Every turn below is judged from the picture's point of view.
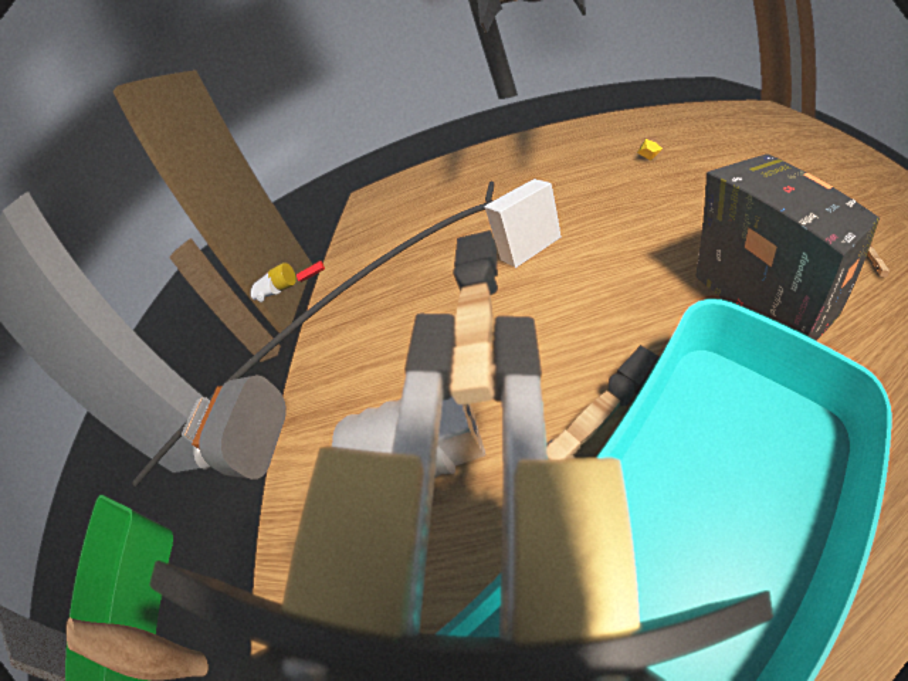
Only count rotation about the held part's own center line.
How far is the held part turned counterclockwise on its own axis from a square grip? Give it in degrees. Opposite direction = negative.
17

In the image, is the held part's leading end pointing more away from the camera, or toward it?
Away

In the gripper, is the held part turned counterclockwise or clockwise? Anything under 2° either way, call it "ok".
Counterclockwise
